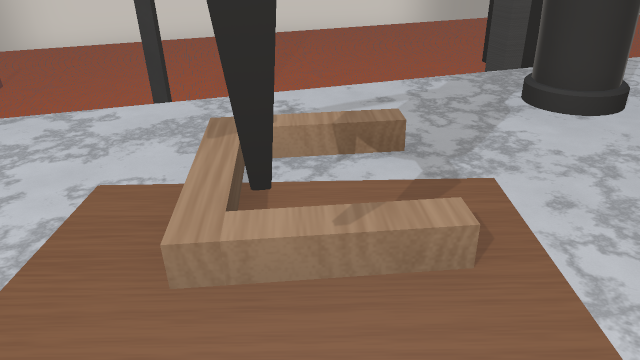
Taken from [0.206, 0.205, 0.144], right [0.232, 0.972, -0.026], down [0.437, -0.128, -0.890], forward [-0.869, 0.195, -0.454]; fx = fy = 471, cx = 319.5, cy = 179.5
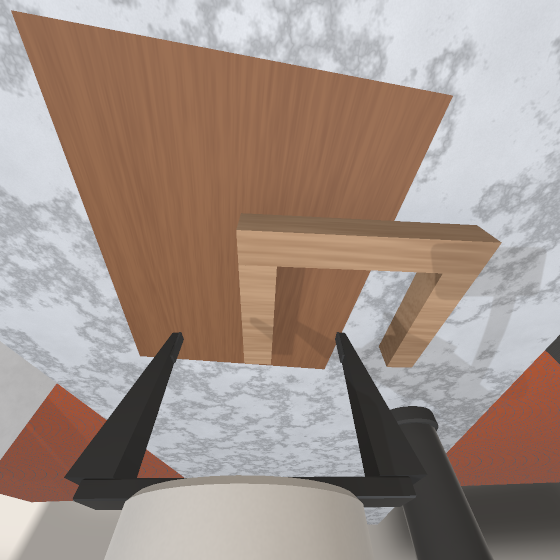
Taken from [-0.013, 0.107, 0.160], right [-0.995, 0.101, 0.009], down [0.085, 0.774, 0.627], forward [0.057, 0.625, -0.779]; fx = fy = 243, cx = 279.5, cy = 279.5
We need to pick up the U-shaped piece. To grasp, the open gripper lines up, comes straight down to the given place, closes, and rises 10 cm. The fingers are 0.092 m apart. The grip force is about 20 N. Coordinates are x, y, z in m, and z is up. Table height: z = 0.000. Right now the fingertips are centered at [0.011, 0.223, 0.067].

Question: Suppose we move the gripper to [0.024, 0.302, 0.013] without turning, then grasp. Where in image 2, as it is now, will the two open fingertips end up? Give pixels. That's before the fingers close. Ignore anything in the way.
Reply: [215, 342] and [308, 342]

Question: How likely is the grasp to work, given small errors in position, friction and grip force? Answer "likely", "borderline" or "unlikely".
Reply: likely
